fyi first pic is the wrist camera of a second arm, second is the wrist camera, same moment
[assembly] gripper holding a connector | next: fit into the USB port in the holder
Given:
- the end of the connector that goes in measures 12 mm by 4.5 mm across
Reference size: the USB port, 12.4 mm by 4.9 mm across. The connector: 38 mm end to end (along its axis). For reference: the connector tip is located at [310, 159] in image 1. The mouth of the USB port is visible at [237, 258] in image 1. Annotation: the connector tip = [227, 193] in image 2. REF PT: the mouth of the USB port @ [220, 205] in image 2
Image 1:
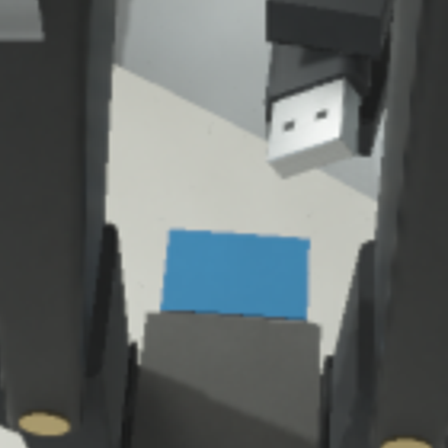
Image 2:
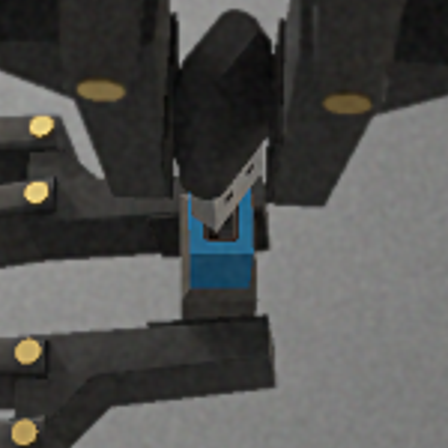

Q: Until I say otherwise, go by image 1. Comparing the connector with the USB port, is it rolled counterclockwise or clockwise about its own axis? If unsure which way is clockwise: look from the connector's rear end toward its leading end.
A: clockwise

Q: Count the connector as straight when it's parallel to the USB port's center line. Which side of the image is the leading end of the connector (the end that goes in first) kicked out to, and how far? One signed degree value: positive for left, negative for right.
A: 3°

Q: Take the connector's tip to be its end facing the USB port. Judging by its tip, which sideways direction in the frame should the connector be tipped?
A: Right

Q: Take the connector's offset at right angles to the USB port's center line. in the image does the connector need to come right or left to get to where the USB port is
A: left

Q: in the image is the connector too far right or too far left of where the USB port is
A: too far right

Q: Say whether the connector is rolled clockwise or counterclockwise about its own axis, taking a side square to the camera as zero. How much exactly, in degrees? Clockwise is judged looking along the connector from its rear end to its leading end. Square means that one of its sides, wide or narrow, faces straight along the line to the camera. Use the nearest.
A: clockwise, 34°

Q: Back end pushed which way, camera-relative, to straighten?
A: Away from the camera.

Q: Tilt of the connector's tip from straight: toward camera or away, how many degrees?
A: Away, 3°

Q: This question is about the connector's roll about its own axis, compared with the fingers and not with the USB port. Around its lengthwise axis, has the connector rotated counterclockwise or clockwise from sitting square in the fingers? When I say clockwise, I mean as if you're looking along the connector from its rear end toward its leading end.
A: clockwise
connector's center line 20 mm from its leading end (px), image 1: [320, 62]
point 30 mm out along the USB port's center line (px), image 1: [248, 103]
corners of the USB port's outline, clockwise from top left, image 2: [205, 173], [234, 173], [236, 238], [206, 239]
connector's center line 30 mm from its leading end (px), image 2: [222, 80]
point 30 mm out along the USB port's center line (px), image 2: [226, 100]
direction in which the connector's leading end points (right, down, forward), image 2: [0.02, 0.39, 0.92]
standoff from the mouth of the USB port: 19.6 mm
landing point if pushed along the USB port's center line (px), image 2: [223, 255]
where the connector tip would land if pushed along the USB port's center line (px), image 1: [308, 265]
